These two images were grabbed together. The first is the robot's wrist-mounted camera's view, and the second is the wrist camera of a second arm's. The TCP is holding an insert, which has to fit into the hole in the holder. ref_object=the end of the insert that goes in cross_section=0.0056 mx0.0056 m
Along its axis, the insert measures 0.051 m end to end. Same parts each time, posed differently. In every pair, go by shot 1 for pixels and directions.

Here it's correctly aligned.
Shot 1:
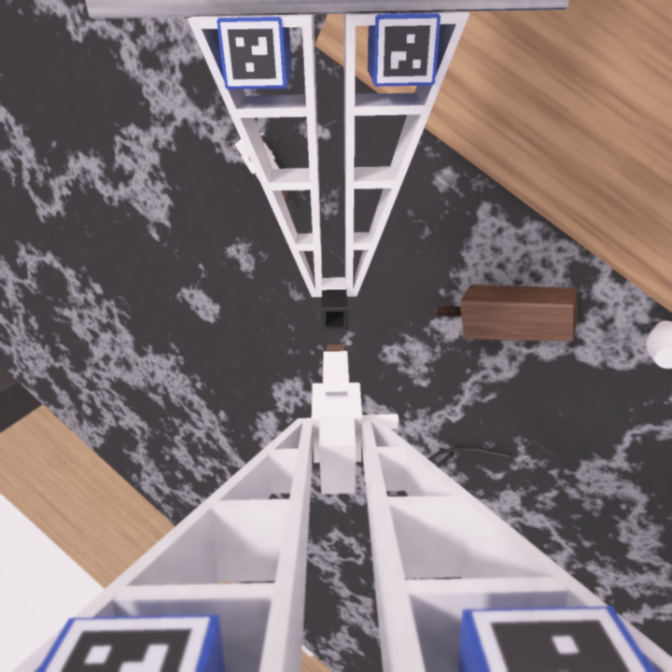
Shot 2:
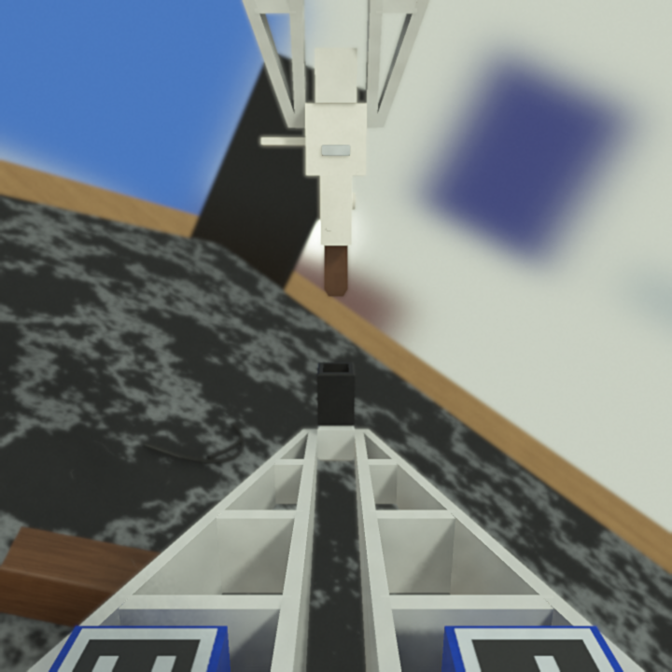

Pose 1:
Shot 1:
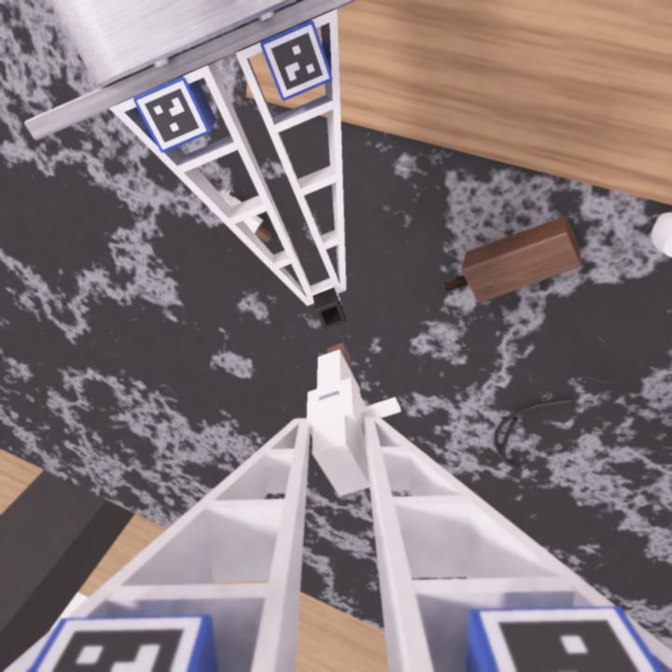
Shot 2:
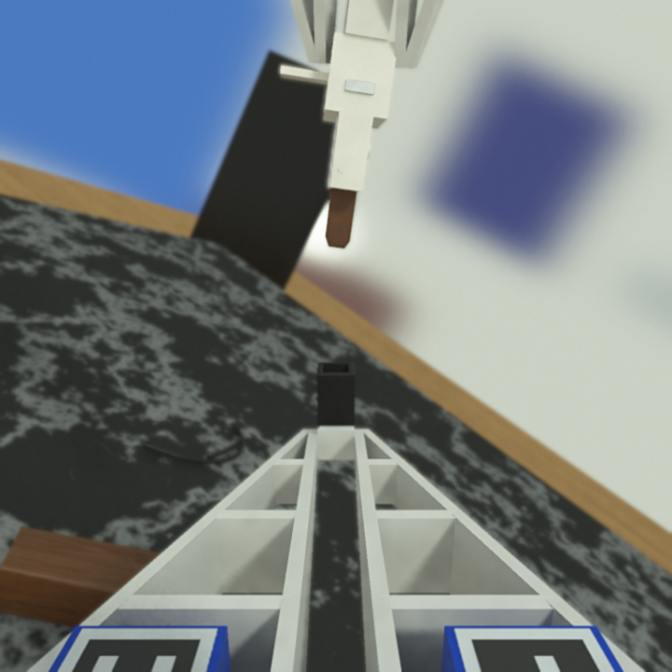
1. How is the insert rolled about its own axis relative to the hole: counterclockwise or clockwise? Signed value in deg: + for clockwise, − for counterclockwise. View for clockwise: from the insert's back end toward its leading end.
-3
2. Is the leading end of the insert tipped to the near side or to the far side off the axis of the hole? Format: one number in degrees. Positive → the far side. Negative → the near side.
-3
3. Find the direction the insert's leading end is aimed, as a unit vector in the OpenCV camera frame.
[-0.01, -0.55, 0.83]
